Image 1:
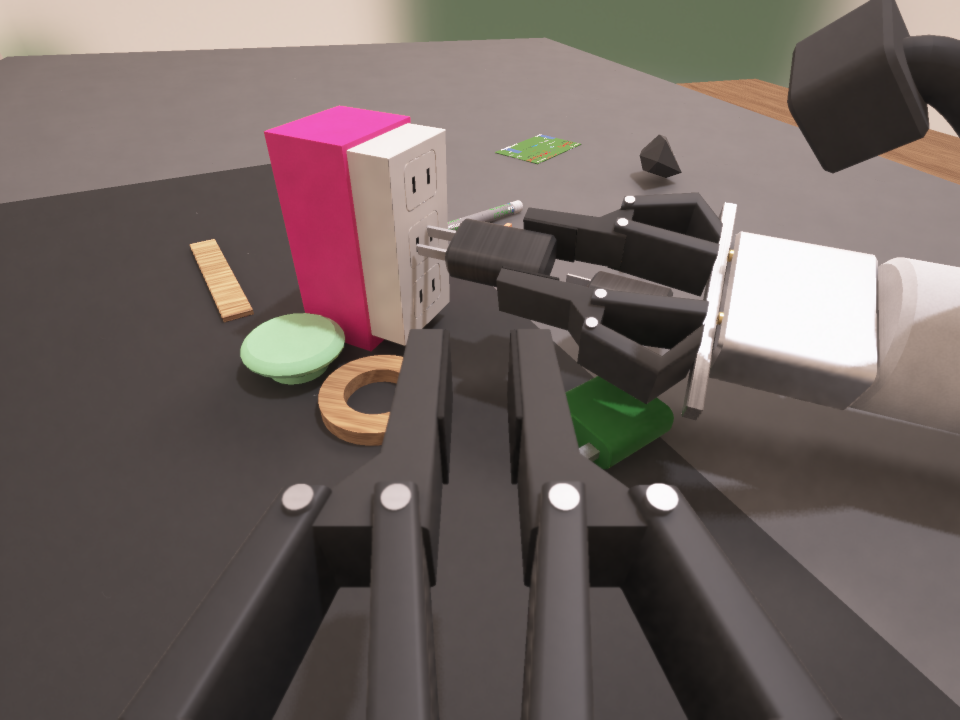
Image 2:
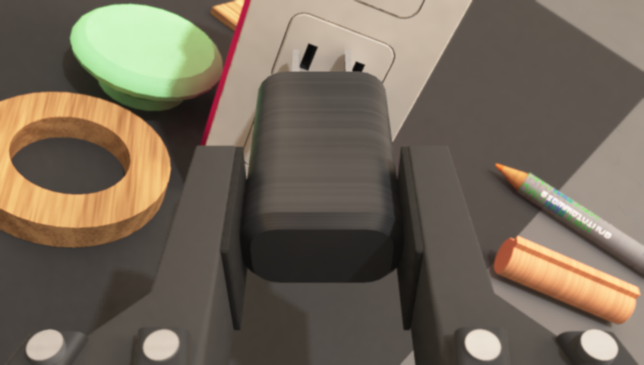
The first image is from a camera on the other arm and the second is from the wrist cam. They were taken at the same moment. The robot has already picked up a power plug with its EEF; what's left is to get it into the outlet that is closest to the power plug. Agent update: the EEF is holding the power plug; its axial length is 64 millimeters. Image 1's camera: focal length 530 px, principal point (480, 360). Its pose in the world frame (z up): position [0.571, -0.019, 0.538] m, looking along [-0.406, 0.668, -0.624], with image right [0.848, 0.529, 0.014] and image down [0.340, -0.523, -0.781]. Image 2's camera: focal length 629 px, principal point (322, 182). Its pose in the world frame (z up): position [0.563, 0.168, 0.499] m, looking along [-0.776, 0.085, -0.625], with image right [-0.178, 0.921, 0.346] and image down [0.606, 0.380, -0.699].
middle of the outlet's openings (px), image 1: (424, 239)
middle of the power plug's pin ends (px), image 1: (422, 239)
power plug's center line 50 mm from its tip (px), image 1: (520, 260)
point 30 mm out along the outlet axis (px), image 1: (478, 252)
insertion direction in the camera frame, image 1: [-0.90, -0.29, 0.34]
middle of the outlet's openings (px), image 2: (331, 66)
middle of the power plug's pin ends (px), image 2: (322, 59)
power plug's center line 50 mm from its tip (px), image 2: (322, 201)
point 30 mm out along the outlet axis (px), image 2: (321, 135)
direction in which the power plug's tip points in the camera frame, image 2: [0.00, -0.69, 0.73]
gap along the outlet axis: 0.9 mm
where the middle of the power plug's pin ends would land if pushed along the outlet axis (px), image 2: (322, 57)
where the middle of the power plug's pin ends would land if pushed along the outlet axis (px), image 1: (421, 239)
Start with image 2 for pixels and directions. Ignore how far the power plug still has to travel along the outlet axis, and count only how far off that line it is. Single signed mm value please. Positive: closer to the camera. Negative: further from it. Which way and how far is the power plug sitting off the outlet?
1.8
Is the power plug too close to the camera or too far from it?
Too close
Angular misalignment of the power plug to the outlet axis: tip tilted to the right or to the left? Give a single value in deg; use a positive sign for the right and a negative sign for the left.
-5
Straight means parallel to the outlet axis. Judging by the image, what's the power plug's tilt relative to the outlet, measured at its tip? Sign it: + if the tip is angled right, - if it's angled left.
-5°
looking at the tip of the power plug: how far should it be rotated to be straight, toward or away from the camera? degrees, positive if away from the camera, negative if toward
+3°
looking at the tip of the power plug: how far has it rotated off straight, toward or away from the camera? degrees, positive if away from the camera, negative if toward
-3°
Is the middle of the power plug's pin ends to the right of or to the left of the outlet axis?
left
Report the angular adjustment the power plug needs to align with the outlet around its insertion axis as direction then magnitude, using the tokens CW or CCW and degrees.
CW 20
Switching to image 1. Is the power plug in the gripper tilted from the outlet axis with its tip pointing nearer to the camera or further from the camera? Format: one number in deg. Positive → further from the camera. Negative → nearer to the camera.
-6
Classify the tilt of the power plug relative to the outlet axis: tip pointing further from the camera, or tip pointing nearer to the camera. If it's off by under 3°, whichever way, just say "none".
nearer
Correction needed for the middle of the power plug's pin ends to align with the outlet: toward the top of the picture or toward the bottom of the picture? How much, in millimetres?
up, 0.5 mm
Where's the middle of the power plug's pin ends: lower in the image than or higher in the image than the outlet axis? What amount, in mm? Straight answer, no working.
lower, 0.5 mm
